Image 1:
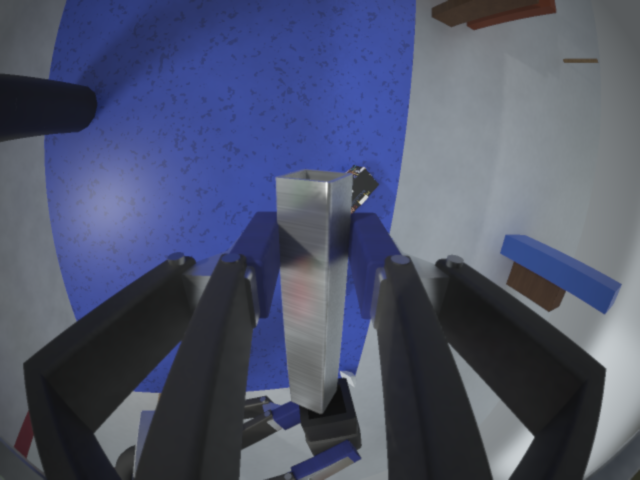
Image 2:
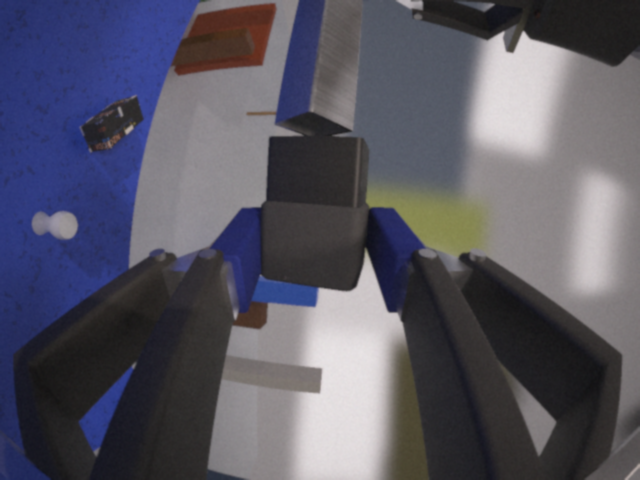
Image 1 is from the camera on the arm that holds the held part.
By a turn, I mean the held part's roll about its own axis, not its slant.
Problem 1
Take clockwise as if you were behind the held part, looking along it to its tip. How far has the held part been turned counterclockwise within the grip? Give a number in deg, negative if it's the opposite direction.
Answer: -27
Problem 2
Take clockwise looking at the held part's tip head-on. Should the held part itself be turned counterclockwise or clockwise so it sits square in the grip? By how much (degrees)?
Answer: clockwise, 27°
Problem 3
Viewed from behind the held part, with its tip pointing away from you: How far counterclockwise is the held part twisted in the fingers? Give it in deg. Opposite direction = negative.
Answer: -27
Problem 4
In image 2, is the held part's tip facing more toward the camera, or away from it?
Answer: toward
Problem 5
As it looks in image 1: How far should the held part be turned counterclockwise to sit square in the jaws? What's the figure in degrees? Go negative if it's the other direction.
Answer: 27
